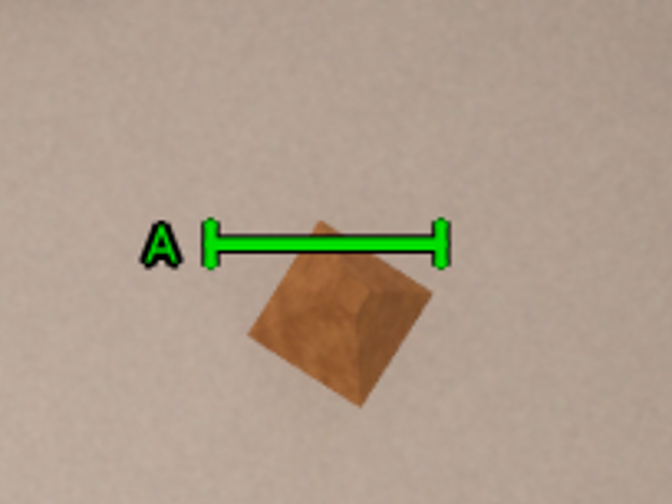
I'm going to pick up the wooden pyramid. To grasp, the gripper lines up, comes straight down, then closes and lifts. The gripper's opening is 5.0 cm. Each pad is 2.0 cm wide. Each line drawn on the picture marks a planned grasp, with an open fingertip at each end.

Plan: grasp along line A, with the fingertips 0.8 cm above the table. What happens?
It slips out of the fingers as they lift.
